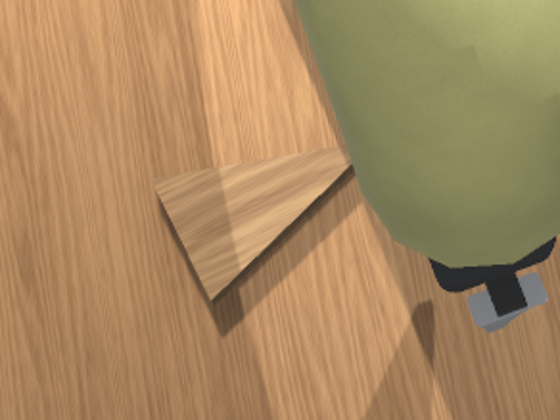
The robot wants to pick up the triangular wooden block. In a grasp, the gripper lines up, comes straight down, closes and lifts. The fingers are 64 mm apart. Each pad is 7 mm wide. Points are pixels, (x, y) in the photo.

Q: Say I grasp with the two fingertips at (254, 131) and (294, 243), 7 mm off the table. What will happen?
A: It's held firmly, and lifts cleanly.
